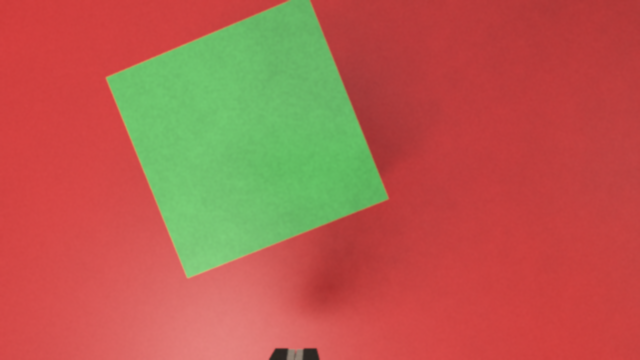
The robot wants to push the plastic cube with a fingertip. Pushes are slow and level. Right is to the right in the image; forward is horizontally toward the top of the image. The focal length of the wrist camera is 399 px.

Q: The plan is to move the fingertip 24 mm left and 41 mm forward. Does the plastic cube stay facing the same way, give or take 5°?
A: No

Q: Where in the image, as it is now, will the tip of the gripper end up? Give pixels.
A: [204, 200]

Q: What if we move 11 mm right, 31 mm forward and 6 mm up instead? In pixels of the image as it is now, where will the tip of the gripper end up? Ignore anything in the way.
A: [339, 244]

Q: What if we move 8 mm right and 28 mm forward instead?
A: [328, 251]
